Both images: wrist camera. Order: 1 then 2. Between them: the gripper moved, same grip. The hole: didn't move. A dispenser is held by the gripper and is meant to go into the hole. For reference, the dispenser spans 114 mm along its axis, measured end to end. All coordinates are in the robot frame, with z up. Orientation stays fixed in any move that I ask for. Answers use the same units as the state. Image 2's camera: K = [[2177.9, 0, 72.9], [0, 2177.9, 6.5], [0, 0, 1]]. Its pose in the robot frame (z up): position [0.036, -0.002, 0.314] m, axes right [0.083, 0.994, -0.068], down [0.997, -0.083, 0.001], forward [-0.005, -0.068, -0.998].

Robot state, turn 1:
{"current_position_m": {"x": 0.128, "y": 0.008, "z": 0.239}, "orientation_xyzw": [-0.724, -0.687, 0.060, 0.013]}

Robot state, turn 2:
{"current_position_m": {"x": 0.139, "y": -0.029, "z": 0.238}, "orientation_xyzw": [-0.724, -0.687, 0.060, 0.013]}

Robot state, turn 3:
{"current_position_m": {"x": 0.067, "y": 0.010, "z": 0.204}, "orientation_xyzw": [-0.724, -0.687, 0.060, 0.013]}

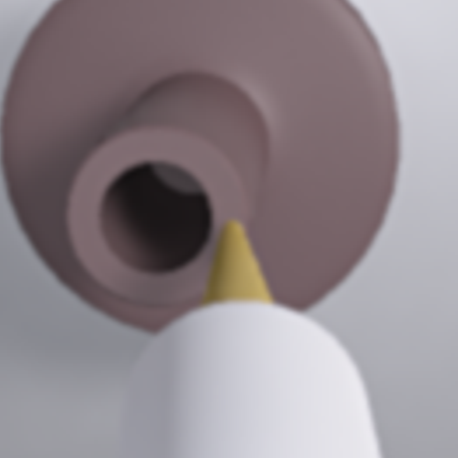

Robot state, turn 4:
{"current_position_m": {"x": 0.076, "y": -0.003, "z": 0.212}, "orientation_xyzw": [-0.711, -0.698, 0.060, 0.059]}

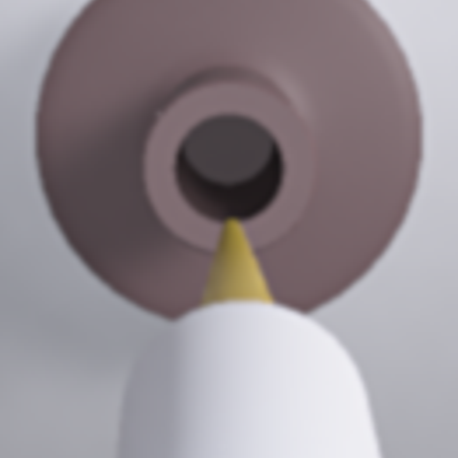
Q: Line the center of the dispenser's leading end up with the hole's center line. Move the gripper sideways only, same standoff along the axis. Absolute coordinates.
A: {"x": 0.071, "y": -0.003, "z": 0.212}

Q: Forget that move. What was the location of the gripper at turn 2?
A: {"x": 0.139, "y": -0.029, "z": 0.238}
